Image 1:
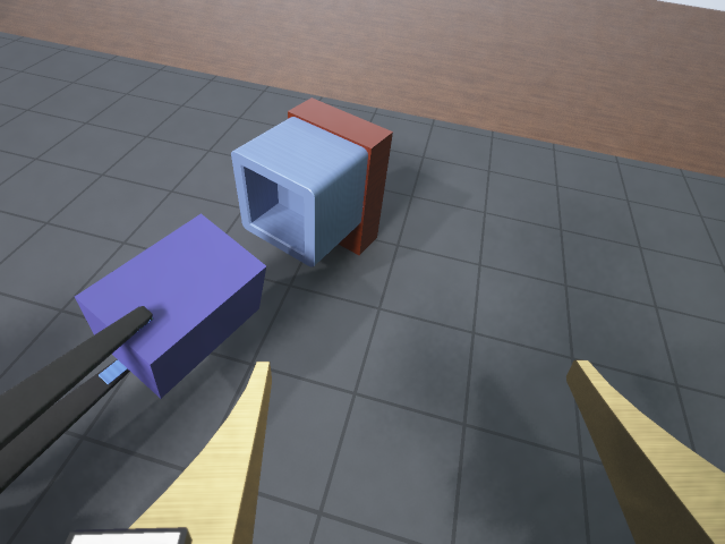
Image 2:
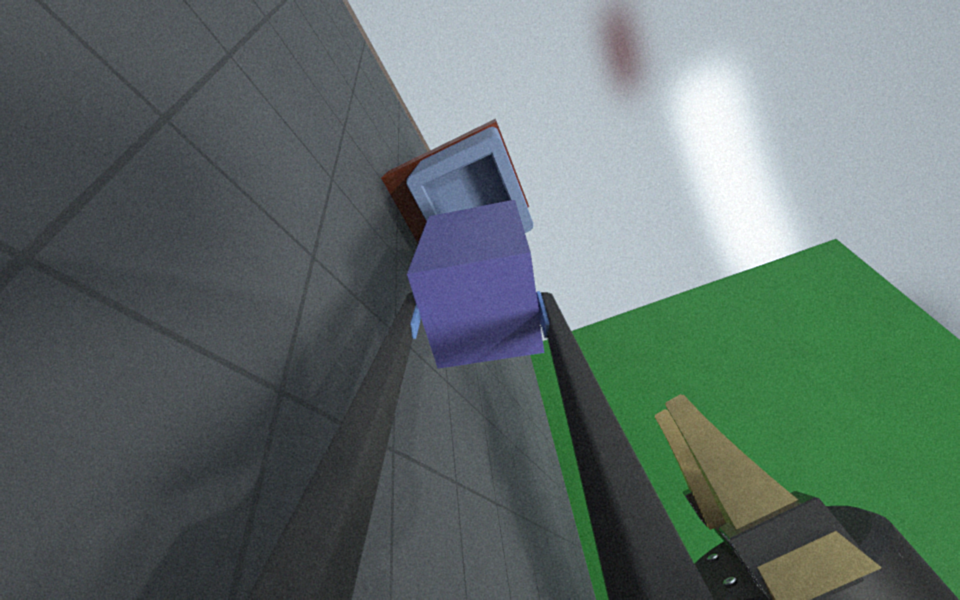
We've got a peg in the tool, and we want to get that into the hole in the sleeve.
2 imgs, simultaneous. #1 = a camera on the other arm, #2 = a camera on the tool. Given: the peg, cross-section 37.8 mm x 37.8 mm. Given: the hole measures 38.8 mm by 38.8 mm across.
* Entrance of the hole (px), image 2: [472, 204]

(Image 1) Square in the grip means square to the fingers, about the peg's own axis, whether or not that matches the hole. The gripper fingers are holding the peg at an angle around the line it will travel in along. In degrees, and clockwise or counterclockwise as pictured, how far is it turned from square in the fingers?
11 degrees, counterclockwise

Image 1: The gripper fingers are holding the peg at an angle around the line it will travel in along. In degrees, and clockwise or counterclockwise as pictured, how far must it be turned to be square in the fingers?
11 degrees, clockwise

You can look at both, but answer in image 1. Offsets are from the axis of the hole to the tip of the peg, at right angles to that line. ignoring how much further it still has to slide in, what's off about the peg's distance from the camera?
it's too close

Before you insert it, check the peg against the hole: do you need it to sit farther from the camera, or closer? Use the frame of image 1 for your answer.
Farther
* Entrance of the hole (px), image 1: [273, 212]

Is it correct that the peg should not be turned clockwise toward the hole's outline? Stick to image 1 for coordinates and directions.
Yes

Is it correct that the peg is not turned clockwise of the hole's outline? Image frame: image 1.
No
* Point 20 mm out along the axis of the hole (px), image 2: [471, 216]
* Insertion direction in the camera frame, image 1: [0.56, -0.58, 0.59]
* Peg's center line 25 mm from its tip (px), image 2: [480, 271]
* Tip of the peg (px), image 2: [480, 248]
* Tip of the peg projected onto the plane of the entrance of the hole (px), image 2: [480, 220]

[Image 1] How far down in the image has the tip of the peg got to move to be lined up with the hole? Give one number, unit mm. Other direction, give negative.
-7

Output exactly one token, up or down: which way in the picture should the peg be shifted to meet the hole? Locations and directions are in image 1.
up

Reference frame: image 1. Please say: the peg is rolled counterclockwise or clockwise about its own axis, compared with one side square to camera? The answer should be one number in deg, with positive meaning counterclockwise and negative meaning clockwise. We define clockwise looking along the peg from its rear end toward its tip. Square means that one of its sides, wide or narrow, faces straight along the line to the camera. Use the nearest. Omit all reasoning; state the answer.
24
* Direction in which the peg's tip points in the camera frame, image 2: [0.00, -0.50, 0.87]
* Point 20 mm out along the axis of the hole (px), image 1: [246, 232]
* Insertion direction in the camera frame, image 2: [0.00, -0.50, 0.87]
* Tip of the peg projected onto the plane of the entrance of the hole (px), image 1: [288, 219]
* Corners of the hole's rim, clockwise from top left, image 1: [242, 166], [302, 198], [303, 254], [250, 223]
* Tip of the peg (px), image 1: [231, 264]
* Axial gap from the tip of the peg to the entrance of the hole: 39 mm

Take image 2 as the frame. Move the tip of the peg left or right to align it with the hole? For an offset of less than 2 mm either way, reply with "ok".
Left

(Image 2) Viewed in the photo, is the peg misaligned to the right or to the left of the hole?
Right
